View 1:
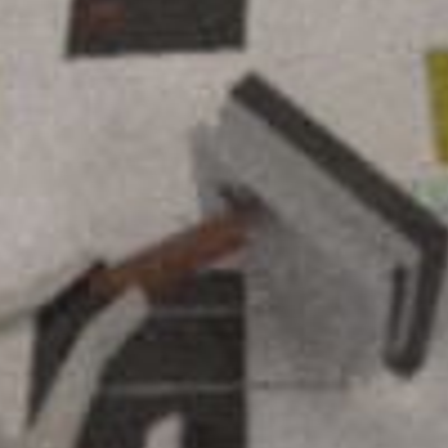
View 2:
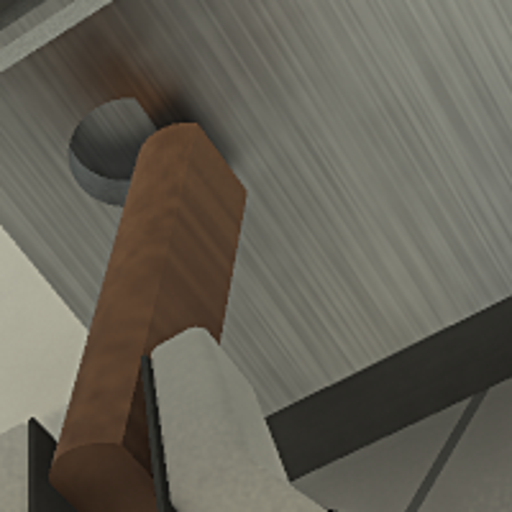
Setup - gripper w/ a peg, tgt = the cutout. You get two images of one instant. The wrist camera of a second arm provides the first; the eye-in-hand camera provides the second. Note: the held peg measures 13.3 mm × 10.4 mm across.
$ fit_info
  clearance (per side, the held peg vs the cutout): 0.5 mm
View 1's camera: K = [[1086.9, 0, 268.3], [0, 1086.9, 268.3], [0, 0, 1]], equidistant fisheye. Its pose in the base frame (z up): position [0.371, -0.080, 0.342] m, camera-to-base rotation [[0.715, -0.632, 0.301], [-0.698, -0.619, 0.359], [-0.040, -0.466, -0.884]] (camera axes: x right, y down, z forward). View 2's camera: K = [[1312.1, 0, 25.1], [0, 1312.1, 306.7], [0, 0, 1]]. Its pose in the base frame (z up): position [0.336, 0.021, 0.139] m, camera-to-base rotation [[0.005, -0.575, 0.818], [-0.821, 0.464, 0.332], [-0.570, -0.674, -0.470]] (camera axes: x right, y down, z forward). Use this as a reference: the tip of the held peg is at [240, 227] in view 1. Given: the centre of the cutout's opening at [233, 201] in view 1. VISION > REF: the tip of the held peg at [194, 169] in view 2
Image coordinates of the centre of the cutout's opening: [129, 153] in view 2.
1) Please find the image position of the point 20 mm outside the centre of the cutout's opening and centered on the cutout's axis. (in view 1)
[182, 244]

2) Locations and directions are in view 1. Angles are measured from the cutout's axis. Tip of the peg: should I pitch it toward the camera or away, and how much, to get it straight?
Away, 8.2°

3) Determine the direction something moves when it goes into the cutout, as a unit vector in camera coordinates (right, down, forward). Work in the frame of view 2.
[0.01, -0.58, 0.82]

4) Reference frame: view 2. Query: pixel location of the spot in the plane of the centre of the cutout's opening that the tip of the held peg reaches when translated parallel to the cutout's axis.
[192, 157]

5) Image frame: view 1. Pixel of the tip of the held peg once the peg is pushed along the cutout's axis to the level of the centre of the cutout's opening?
[247, 221]

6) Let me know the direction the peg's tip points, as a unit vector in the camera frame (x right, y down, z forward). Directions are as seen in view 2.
[0.23, -0.69, 0.68]

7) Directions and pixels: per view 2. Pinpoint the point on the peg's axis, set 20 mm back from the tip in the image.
[166, 290]

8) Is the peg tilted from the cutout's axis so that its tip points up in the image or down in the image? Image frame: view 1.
Down

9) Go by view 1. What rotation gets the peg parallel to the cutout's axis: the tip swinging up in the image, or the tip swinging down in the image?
Up

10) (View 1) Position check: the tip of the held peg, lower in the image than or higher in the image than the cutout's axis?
Lower

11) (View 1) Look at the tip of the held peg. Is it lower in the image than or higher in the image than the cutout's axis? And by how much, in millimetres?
7.1 mm lower

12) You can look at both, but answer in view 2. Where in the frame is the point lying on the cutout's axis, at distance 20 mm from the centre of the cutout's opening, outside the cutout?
[141, 246]
